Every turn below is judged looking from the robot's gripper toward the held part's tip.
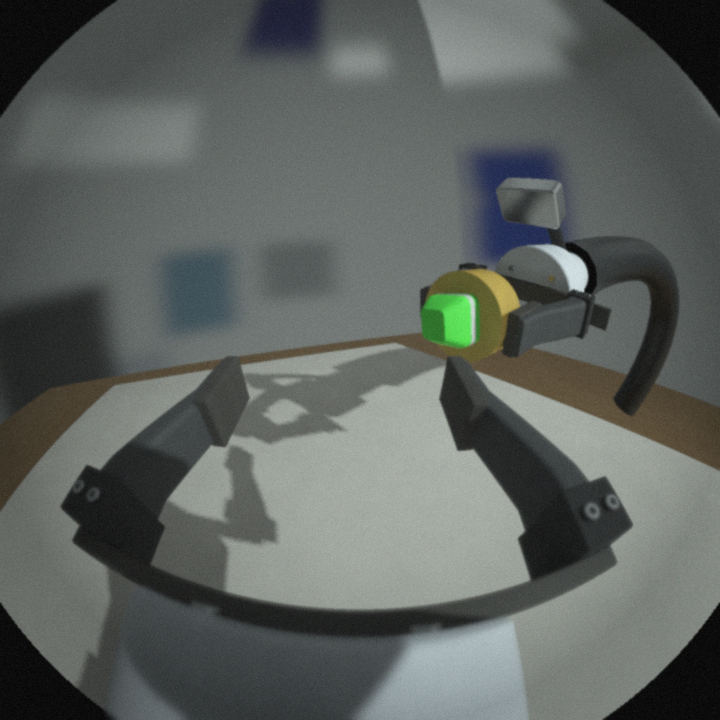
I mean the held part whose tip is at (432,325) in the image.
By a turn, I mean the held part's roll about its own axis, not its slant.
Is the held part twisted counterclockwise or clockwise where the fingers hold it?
Clockwise
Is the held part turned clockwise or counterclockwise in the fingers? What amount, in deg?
Clockwise, 11.1 degrees
